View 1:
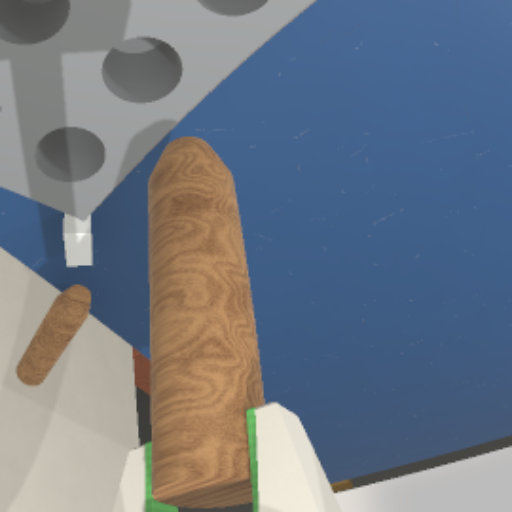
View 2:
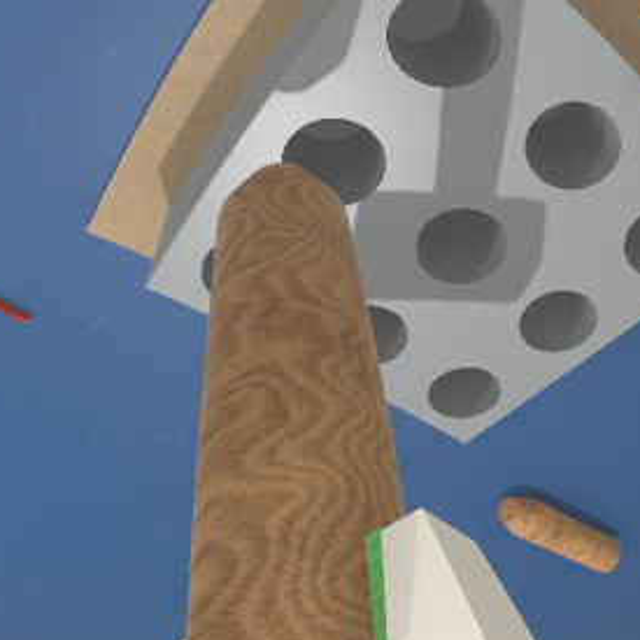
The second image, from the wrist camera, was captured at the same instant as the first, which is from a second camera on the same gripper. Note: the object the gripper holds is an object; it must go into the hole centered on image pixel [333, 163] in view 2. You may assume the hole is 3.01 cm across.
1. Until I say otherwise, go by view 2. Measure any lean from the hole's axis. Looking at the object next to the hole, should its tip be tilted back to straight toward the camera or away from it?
Its tip should be tilted back toward the camera.

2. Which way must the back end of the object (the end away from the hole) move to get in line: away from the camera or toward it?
Away from the camera

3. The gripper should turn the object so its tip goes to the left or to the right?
So the tip goes to the right.

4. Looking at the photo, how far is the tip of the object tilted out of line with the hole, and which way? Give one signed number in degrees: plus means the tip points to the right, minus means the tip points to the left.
-3.5°

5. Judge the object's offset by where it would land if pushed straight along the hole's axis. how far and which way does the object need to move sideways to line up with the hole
13.4 mm right

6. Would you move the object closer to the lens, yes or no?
No

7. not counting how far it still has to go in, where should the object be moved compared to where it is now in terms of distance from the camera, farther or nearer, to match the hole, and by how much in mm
farther, 12.1 mm

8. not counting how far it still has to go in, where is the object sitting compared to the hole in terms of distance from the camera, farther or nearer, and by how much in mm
nearer, 12.1 mm
